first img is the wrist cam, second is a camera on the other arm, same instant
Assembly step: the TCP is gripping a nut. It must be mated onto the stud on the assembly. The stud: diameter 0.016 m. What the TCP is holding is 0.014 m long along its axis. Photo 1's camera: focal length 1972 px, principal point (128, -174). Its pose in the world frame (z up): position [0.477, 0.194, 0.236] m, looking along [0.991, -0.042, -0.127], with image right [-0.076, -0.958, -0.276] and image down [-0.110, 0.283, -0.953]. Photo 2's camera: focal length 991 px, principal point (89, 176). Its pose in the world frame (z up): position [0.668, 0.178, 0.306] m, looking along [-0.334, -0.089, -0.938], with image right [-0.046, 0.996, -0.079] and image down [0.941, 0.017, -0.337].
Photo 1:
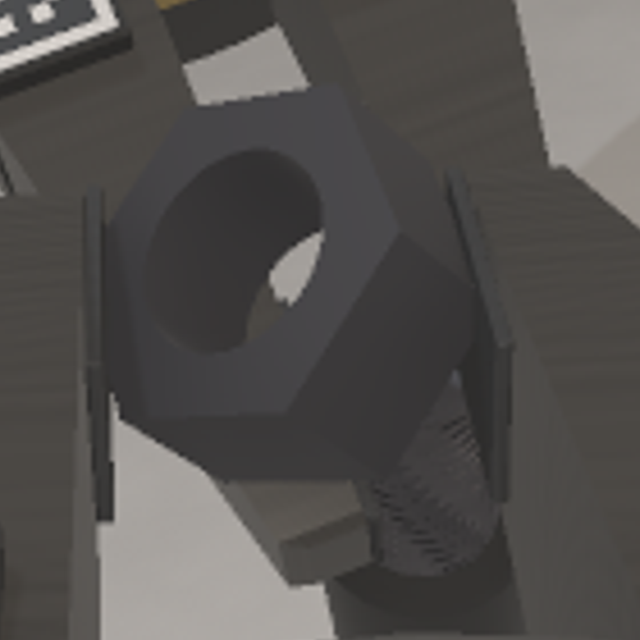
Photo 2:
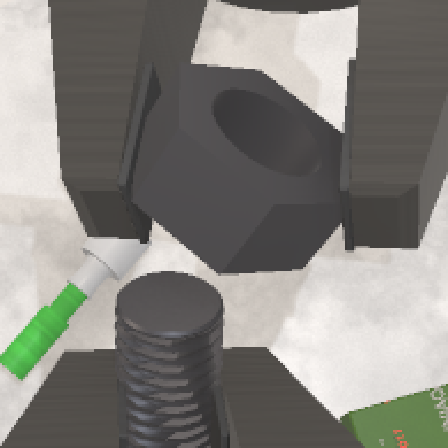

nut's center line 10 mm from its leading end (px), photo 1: (258, 268)
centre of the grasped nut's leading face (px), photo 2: (216, 201)
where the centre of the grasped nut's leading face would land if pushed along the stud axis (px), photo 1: (344, 399)
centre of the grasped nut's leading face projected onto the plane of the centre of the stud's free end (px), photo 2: (212, 286)
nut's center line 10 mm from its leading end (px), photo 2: (253, 150)
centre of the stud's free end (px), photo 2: (169, 300)
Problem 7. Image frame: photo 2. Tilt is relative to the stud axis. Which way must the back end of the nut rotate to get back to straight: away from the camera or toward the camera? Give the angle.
Away from the camera, 8.5°
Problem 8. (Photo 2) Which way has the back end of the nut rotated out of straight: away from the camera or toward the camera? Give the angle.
Toward the camera, 8.5°
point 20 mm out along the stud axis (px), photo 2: (170, 178)
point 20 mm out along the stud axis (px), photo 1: (387, 221)
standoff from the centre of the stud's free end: 14.3 mm
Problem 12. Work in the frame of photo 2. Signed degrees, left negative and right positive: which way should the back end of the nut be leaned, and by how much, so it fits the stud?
-27.1°
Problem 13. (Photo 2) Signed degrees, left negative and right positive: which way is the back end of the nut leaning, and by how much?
+27.1°
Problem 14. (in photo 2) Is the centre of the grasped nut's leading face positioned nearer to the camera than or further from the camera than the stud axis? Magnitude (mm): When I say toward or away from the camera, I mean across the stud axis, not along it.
further, 3.8 mm
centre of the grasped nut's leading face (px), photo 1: (330, 320)
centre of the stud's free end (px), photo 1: (401, 338)
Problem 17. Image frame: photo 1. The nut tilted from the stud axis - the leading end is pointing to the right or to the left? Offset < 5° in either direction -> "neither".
right
